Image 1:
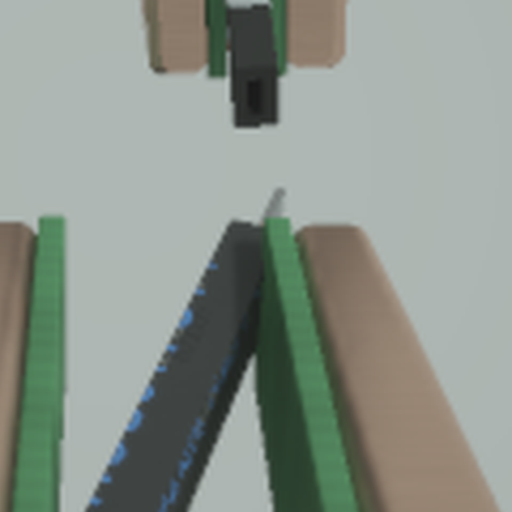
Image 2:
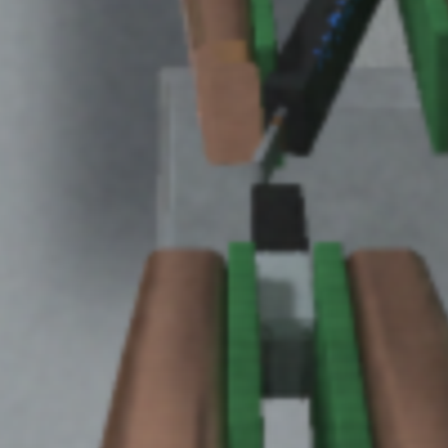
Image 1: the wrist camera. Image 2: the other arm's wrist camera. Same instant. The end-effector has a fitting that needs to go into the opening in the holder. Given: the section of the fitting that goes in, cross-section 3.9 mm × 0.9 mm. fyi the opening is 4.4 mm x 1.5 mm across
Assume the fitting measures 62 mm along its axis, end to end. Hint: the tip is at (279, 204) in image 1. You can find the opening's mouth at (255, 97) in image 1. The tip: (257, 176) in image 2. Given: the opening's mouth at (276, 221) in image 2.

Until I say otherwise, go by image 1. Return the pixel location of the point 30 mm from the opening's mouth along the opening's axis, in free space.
(277, 302)

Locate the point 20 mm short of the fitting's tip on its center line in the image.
(224, 324)

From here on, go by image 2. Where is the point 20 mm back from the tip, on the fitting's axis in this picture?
(307, 77)

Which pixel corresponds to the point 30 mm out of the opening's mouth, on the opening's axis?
(267, 92)

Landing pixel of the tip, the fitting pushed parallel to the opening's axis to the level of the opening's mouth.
(261, 244)

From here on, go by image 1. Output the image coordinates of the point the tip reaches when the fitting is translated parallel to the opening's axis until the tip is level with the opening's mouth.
(268, 116)

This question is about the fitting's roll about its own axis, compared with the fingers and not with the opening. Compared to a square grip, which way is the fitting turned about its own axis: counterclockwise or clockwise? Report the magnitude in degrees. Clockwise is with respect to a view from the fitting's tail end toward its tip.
Hard to tell from this view: somewhere between 24 degrees clockwise and 5 degrees counterclockwise. I'd look again from closer, or from another side.

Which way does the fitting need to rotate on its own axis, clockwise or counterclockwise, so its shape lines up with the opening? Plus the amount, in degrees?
Unclear from this view: probably between 7 degrees clockwise and 22 degrees counterclockwise. I'd look again from closer, or from another side.

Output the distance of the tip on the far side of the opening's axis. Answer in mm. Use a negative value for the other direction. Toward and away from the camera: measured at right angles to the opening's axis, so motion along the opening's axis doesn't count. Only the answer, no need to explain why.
2.6

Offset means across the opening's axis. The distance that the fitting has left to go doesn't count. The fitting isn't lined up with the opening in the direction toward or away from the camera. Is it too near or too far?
Too far

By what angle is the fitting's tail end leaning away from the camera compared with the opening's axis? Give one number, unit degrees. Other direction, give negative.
-11

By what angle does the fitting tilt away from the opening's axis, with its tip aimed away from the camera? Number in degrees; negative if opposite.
11

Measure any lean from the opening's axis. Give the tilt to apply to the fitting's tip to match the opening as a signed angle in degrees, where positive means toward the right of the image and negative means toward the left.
-17°

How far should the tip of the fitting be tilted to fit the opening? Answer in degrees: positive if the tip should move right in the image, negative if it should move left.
-17°

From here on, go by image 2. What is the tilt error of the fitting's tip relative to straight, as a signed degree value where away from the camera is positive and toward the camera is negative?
+8°

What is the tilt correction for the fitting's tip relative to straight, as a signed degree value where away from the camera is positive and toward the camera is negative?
-8°

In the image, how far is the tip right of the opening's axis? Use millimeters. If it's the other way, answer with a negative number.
-1.5

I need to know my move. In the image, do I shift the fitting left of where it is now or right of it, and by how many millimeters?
Right of it, 1.5 mm
